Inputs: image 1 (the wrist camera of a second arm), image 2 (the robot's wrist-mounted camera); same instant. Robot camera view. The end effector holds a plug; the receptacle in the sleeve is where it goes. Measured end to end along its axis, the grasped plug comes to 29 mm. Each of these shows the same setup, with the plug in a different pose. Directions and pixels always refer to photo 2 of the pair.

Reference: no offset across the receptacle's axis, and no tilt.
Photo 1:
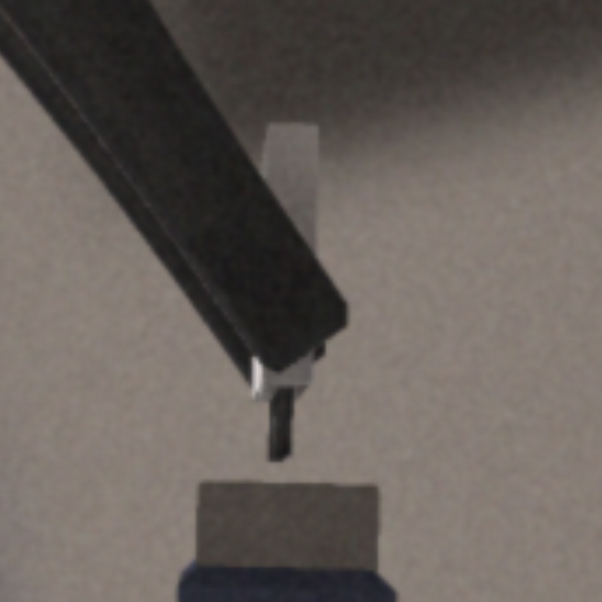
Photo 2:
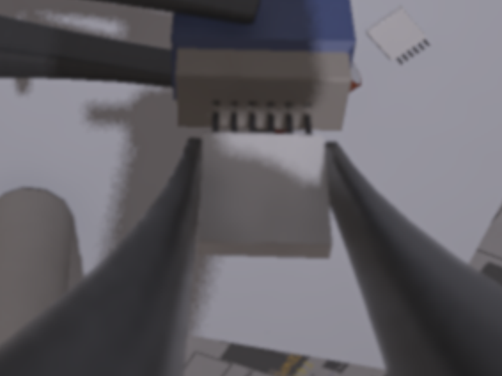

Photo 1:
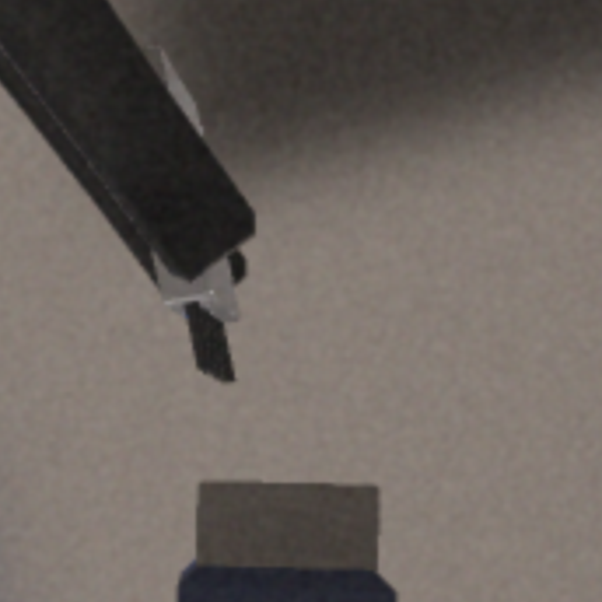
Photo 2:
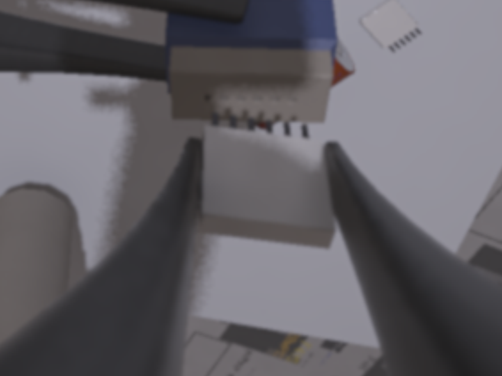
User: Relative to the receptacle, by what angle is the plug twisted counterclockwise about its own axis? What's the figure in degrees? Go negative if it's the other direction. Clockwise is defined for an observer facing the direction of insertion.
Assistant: -9
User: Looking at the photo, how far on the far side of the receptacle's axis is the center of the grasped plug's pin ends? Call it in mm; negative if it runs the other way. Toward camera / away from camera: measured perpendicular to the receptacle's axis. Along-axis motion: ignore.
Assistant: -5.9
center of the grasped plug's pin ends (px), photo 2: (259, 120)
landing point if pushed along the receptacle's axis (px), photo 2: (259, 80)
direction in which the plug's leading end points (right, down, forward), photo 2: [0.02, -0.56, 0.83]

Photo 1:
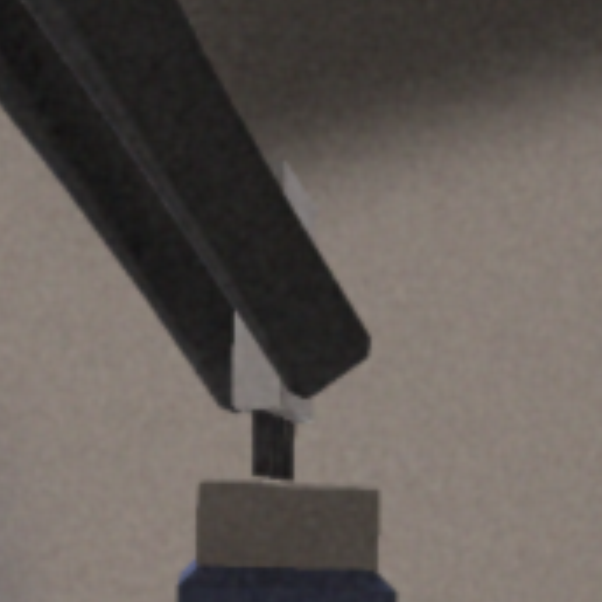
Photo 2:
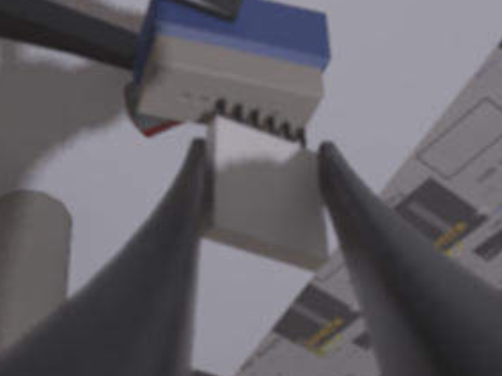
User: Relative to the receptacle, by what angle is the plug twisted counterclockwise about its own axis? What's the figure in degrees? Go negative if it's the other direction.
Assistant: -12
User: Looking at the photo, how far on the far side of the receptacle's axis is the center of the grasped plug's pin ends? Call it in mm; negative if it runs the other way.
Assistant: +1.9
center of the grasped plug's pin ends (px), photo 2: (263, 115)
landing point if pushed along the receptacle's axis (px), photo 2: (263, 111)
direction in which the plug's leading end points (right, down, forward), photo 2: [0.03, -0.71, 0.70]

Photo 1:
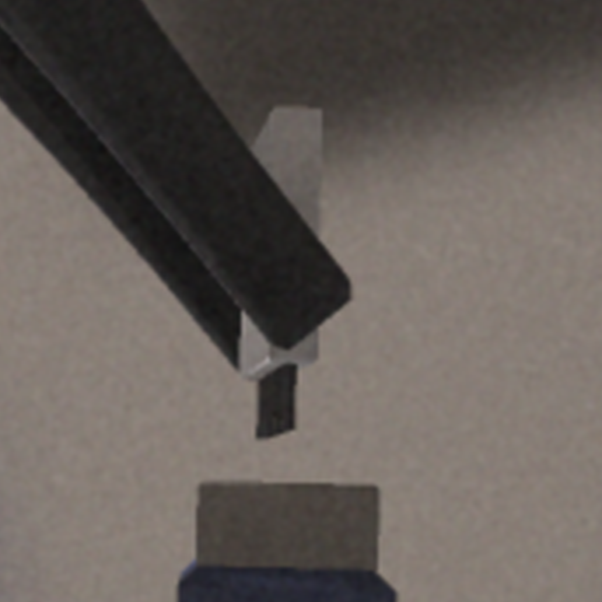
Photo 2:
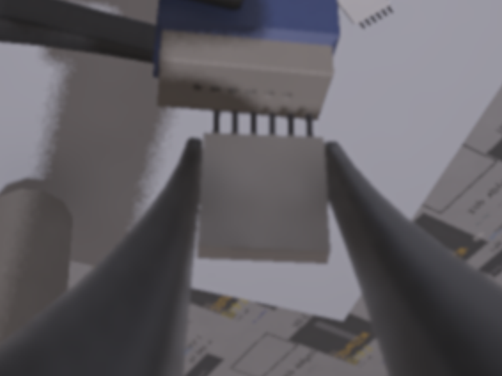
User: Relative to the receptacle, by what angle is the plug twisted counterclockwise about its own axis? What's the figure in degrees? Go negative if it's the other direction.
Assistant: +5
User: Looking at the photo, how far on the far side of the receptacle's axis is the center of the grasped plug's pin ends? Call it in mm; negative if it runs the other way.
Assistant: +0.2
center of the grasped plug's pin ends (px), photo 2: (262, 113)
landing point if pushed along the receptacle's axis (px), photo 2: (262, 92)
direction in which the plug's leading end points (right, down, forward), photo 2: [0.05, -0.76, 0.64]

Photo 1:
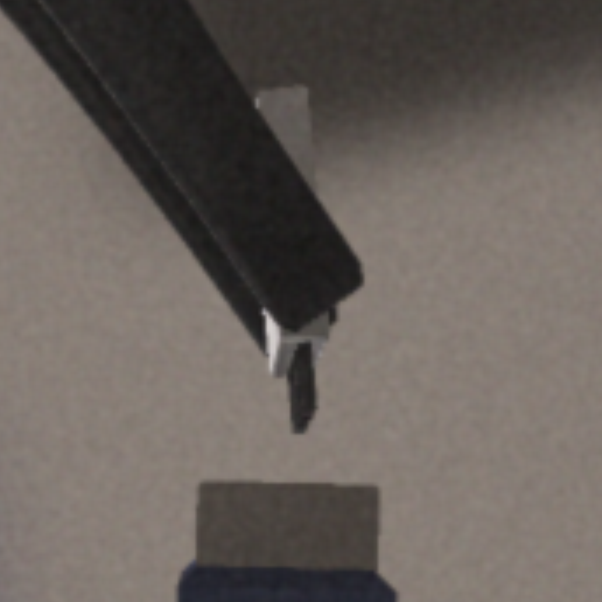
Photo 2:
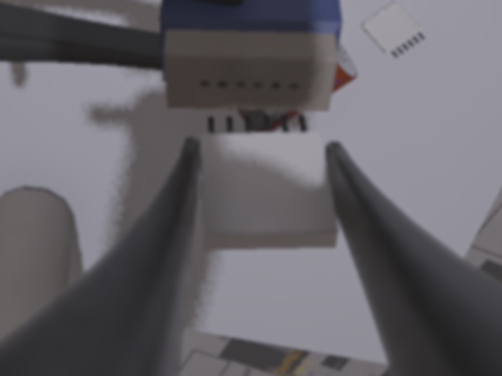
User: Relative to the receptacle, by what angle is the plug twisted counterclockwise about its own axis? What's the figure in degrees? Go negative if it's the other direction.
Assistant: 0
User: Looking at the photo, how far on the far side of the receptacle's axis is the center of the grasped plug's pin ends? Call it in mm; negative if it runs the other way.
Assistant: +2.5
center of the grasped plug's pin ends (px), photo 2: (256, 118)
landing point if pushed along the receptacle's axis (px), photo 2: (256, 93)
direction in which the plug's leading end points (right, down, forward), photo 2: [-0.03, -0.63, 0.77]

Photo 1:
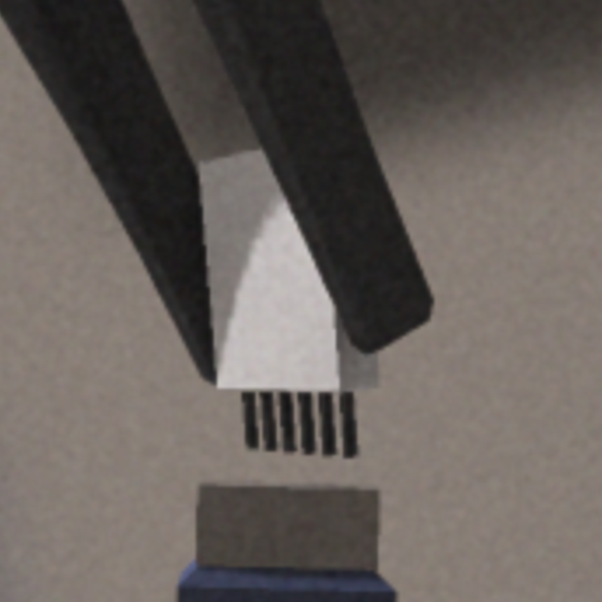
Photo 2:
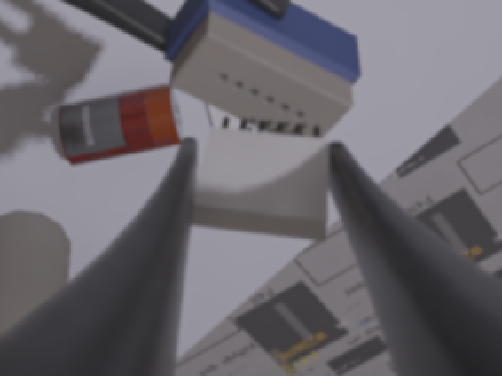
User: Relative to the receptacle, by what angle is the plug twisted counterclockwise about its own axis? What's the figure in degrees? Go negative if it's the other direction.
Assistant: +29
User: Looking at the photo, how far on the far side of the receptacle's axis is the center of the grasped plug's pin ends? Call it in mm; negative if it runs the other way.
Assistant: +3.8
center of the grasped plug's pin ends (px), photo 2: (271, 123)
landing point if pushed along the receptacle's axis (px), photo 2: (271, 111)
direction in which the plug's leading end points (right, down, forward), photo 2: [0.15, -0.49, 0.86]
